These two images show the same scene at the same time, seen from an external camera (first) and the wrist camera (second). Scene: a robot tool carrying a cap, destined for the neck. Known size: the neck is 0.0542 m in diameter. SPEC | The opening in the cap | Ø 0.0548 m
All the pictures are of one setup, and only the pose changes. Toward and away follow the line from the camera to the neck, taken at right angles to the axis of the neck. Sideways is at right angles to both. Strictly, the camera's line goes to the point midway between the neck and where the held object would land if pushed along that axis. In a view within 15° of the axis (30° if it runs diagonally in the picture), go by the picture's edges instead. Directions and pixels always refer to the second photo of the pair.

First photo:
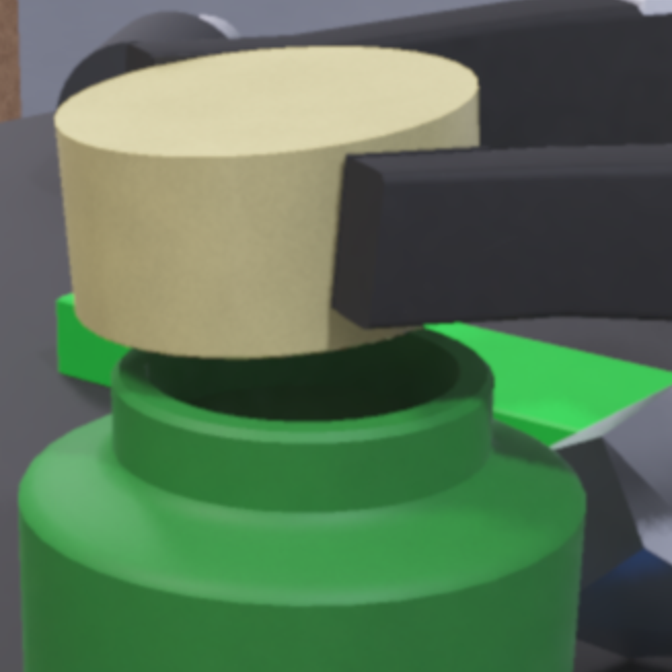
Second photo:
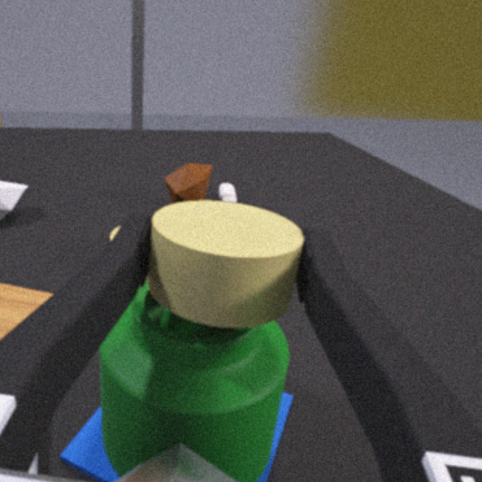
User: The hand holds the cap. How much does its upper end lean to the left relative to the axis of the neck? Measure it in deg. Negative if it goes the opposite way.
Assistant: -1
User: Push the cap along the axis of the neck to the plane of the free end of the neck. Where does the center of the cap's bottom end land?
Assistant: x=217, y=305
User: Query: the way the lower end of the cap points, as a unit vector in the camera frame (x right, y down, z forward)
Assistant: [-0.09, 0.94, 0.33]

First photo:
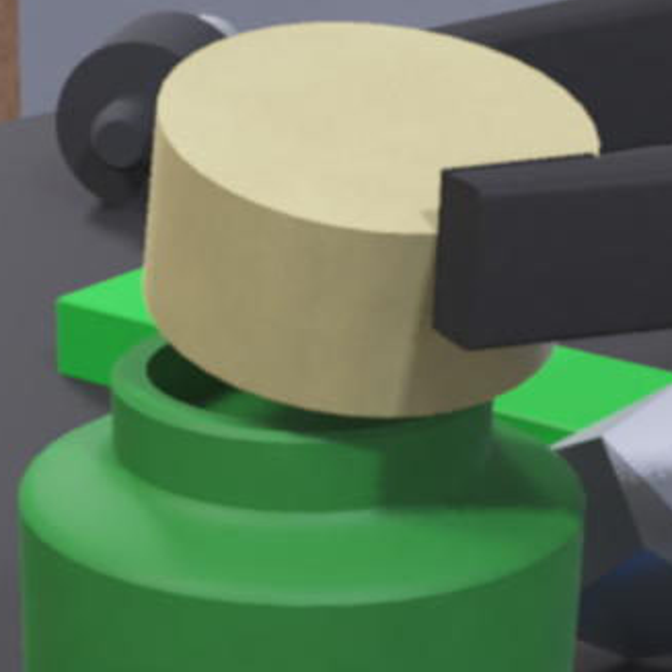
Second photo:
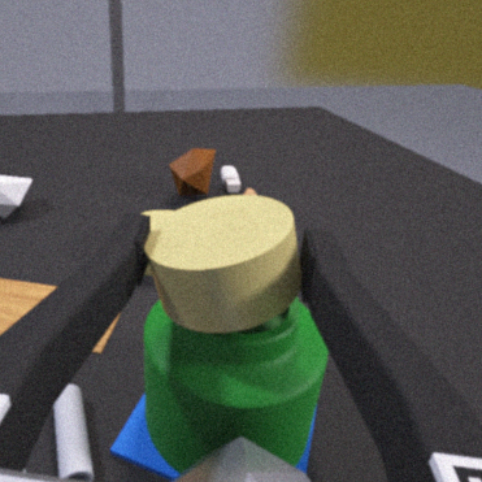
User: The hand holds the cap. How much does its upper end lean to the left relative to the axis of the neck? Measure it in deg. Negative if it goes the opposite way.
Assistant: +15
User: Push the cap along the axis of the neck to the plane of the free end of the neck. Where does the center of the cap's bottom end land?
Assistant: x=227, y=305
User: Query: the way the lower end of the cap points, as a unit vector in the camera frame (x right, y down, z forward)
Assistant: [0.23, 0.89, 0.40]

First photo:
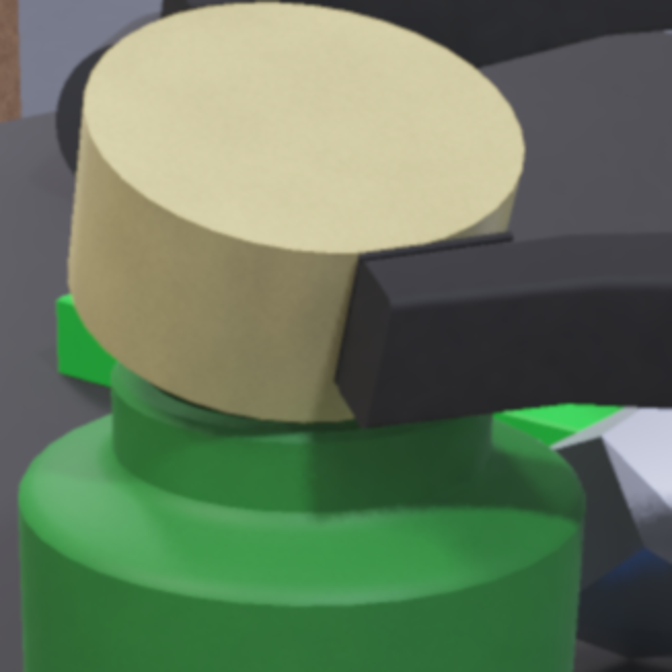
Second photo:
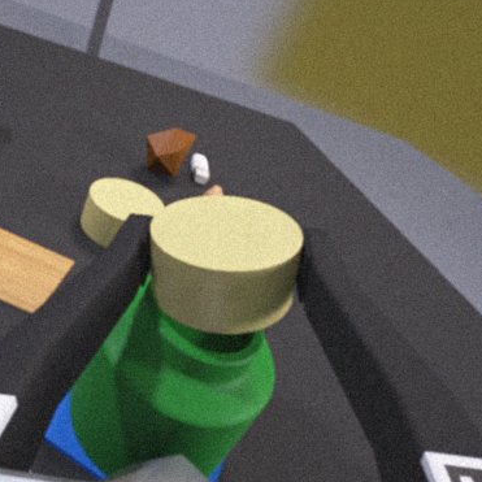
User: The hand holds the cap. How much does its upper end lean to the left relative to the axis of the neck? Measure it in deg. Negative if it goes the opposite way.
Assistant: +20
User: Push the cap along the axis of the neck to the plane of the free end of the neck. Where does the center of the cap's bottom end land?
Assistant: x=209, y=304
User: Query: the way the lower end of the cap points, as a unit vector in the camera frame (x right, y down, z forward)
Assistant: [-0.02, 0.89, 0.46]

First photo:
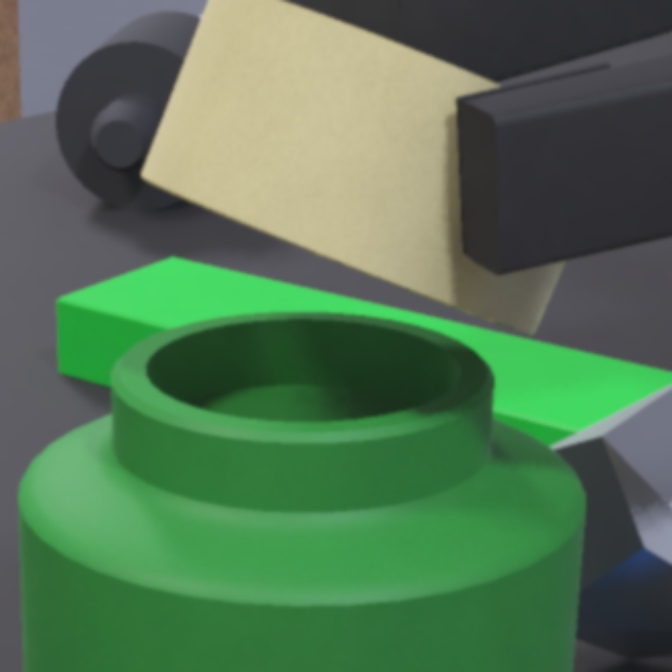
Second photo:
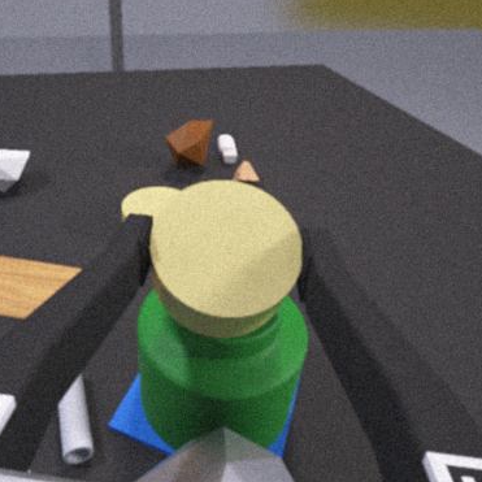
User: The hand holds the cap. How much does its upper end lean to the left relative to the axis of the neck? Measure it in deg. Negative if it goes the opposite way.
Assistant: -4
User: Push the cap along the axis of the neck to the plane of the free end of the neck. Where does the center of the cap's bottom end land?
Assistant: x=216, y=299
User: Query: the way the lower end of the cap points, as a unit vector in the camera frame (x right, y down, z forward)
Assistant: [-0.03, 0.51, 0.86]

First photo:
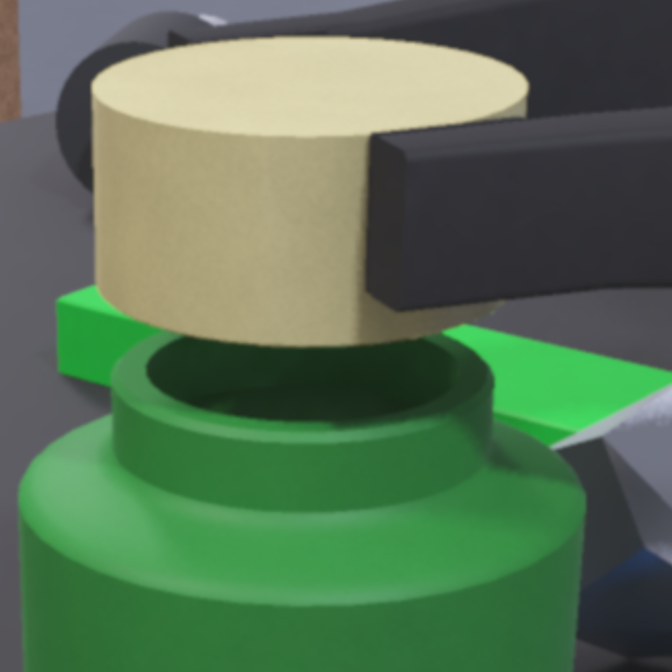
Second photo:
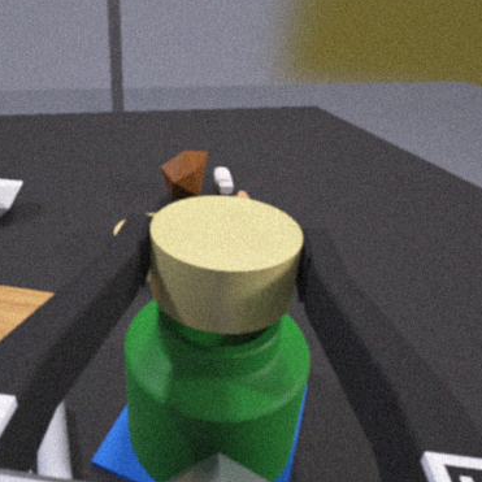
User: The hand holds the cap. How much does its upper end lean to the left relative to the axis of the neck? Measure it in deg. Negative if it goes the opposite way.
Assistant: 0
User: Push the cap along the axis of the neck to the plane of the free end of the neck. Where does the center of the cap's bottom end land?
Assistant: x=218, y=309
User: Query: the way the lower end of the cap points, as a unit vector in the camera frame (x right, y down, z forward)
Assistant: [-0.02, 0.89, 0.46]

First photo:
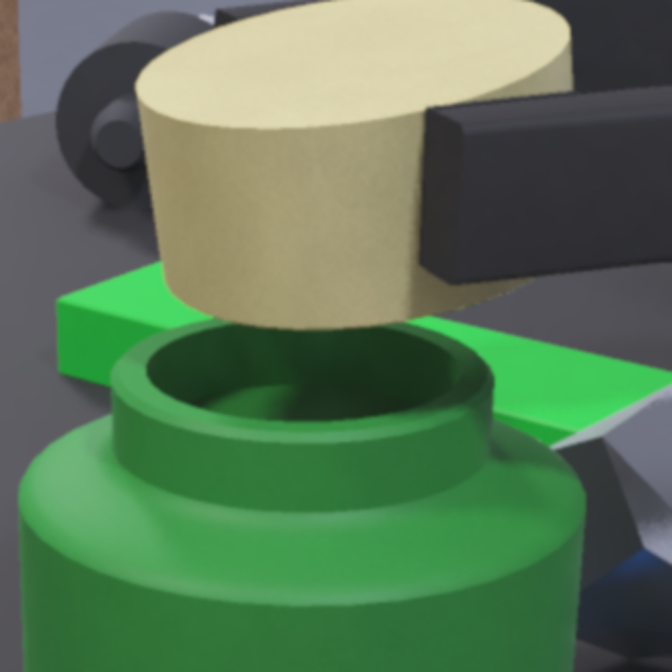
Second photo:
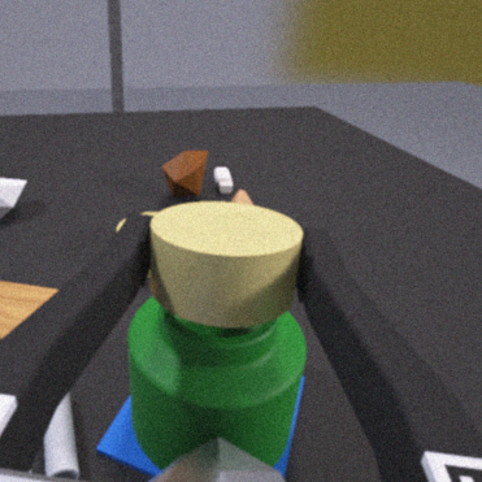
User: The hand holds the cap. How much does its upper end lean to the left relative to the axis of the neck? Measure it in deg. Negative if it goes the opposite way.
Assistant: +1
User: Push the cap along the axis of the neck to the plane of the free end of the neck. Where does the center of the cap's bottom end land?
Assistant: x=218, y=317
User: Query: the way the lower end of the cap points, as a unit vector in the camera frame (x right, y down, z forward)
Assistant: [-0.03, 0.94, 0.33]
